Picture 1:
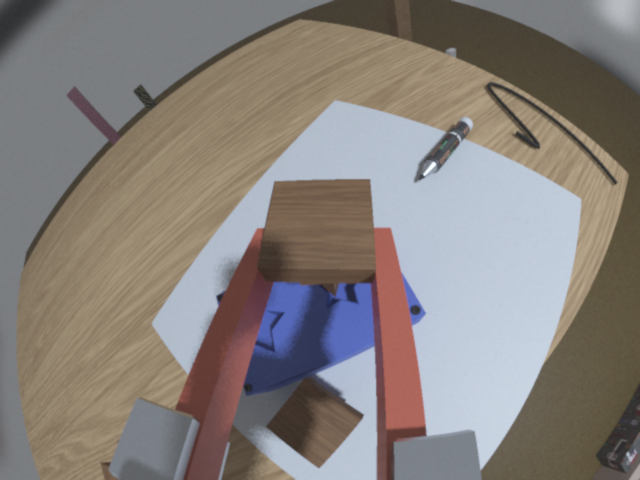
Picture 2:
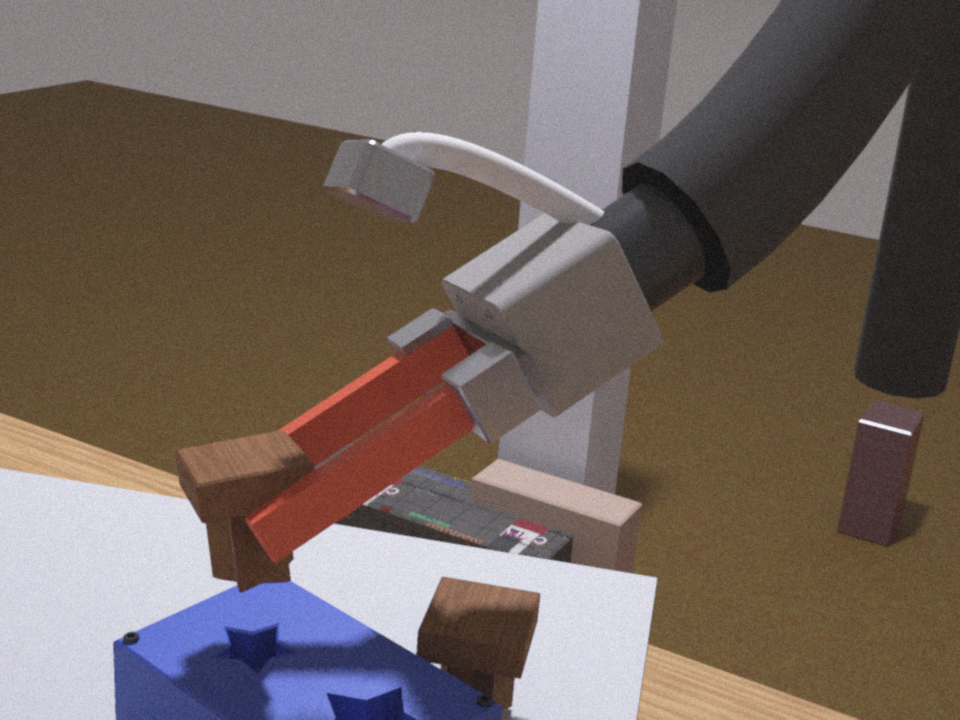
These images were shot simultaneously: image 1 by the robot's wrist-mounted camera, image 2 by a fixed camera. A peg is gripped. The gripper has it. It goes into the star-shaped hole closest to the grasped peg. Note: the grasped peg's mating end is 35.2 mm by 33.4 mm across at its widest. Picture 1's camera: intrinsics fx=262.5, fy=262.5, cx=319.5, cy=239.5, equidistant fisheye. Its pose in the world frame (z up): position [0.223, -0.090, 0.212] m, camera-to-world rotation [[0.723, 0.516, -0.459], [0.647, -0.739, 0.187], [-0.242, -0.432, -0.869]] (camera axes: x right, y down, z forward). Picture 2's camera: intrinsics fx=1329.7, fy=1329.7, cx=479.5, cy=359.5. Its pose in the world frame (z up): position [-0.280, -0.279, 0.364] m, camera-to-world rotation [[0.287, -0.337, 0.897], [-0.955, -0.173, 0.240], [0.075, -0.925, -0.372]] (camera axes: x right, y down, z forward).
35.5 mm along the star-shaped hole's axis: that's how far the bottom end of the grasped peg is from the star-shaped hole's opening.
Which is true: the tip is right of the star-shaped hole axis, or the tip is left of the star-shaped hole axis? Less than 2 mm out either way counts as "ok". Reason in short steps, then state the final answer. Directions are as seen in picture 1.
Tip at (327, 270), star-shaped hole at (339, 285)
Gap along the axis ≈ 35.5 mm
Pushed straight in, it lands at (337, 286)
Its miss has a component of 1.6 px left
Scale that way ≈ 1.36 px/mm
Offset = 1.6 / 1.36 = 1.2 mm
Final answer: ok
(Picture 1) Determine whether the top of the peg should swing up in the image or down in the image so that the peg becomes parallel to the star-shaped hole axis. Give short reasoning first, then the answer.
Tip at (327, 270)
50 mm back along its center line: (319, 222)
If it were straight, that would be at (301, 232)
The difference has a component of 8.2 px up in the image
At about 2.0 px/mm, that's 8.2 / 2.0 = 4.1 mm
Its top leans asin(4.1 / 50) = 5° that way, so its tip points down in the image
Final answer: Down
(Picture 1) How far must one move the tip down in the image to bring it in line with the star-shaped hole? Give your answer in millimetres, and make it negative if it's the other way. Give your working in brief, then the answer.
Tip at (327, 270), star-shaped hole at (339, 285)
Gap along the axis ≈ 35.5 mm
Pushed straight in, it lands at (337, 286)
Its miss has a component of 0.7 px down in the image
Scale that way ≈ 1.32 px/mm
Offset = 0.7 / 1.32 = 0.5 mm
Final answer: -0.5
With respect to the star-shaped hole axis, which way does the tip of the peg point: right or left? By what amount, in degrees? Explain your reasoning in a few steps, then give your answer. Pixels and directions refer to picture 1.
Tip at (327, 270)
50 mm back along its center line: (319, 222)
If it were straight, that would be at (301, 232)
The difference has a component of 16.7 px right
At about 2.22 px/mm, that's 16.7 / 2.22 = 7.5 mm
Its top leans asin(7.5 / 50) = 9° that way, so its tip points left
Final answer: 9 degrees left
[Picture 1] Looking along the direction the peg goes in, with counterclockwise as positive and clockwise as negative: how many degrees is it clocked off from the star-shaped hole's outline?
-26°
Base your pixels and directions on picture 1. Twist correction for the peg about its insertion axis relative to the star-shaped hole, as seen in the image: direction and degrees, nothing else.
counterclockwise 26°
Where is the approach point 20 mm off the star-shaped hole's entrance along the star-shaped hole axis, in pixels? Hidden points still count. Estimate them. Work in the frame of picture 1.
(333, 277)
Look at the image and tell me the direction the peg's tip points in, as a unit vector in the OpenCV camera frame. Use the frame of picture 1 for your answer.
[0.09, 0.52, 0.85]
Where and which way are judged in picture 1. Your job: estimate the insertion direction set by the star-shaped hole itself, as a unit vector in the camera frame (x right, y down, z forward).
[0.24, 0.43, 0.87]
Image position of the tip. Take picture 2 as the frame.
(257, 575)
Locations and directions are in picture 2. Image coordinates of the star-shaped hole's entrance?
(254, 646)
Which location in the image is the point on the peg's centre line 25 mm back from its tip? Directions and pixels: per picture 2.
(250, 520)
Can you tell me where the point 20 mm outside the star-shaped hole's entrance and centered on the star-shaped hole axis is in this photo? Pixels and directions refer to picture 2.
(254, 606)
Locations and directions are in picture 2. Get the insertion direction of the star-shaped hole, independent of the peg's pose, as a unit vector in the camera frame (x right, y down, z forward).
[-0.07, 0.93, 0.37]
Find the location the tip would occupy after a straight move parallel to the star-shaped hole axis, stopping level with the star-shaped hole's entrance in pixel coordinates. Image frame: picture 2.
(256, 647)
